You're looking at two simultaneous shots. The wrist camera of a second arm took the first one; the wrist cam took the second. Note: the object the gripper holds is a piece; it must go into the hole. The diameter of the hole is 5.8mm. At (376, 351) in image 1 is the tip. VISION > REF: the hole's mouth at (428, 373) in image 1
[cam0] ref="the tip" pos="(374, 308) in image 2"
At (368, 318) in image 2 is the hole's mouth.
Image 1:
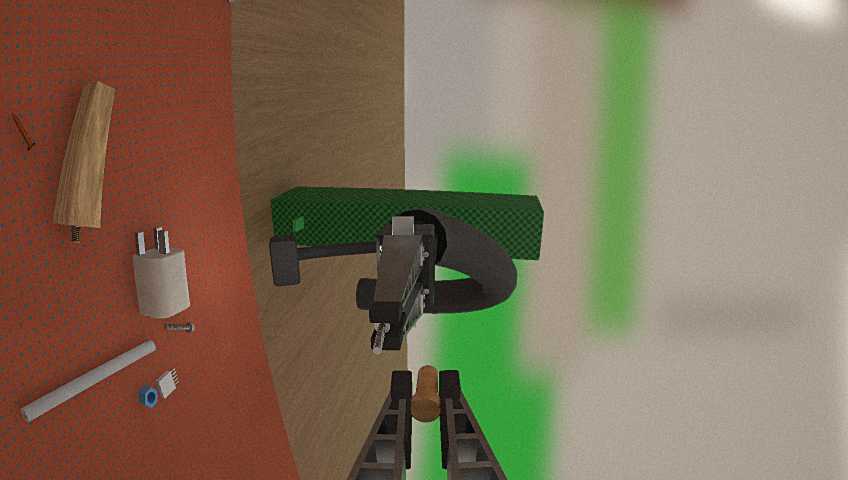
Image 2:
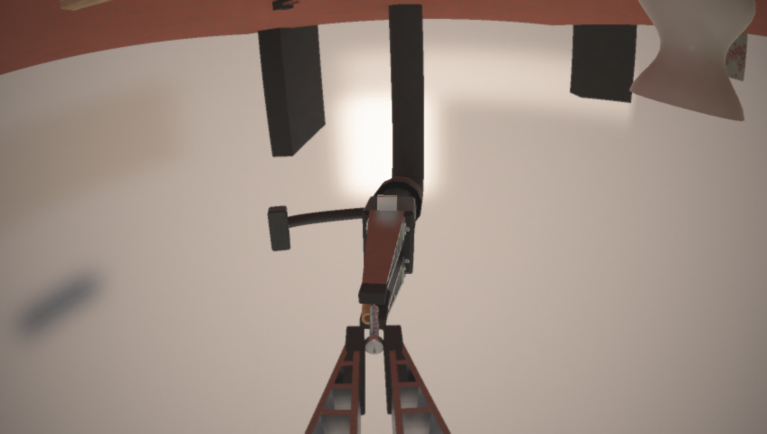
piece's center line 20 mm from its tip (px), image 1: (380, 335)
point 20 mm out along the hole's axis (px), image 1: (429, 354)
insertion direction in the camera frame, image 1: [-0.04, 0.20, -0.98]
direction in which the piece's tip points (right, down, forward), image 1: [0.00, 0.22, -0.98]
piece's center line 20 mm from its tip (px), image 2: (374, 328)
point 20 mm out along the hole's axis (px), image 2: (368, 337)
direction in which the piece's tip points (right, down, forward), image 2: [-0.02, -0.30, 0.95]
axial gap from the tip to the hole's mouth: 30 mm
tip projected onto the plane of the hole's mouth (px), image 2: (373, 282)
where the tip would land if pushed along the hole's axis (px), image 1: (367, 378)
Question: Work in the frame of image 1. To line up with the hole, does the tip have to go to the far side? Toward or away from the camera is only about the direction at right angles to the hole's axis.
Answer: no
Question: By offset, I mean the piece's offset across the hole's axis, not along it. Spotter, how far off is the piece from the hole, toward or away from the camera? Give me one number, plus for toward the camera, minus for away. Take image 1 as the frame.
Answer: -9 mm
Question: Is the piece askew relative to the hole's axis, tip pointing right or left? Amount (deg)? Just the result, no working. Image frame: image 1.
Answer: 3° right
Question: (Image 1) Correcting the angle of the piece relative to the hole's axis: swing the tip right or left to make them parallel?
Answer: left
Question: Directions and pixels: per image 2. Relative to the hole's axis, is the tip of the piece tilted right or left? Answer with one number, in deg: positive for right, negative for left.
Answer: +1
